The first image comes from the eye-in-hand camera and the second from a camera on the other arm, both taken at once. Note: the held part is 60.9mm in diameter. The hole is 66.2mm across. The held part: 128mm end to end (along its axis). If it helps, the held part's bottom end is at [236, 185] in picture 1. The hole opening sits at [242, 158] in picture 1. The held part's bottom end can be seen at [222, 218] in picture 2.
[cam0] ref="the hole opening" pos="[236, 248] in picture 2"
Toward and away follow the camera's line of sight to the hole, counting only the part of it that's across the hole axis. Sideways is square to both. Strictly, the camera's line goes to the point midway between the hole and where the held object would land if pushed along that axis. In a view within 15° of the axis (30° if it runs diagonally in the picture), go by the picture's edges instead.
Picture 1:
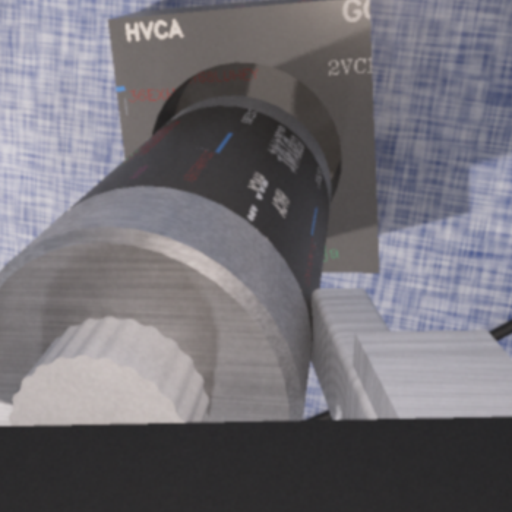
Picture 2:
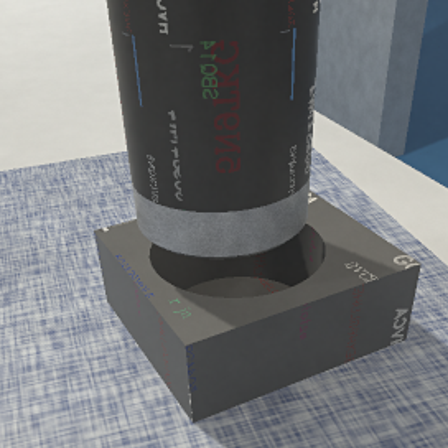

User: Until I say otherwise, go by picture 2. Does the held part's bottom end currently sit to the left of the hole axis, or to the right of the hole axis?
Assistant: Left
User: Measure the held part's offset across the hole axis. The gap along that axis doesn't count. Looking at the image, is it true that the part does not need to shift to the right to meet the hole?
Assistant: No
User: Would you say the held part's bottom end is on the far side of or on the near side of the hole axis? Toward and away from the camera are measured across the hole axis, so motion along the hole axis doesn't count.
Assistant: Near side
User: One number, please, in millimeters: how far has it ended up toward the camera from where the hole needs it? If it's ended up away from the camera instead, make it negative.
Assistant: +2.2 mm
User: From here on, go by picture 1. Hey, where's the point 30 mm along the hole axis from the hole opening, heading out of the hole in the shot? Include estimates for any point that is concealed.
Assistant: [227, 185]
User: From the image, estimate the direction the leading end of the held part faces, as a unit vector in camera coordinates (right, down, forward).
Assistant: [0.25, -0.25, 0.94]
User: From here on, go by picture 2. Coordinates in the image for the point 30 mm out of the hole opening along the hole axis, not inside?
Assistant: [235, 170]
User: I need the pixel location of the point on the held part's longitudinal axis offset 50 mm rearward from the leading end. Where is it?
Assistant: [216, 67]
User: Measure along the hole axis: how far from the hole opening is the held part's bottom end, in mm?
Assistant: 13.6 mm
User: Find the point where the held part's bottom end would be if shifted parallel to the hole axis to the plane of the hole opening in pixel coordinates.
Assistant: [223, 252]
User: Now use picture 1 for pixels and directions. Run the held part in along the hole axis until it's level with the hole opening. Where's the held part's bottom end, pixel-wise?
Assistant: [243, 173]
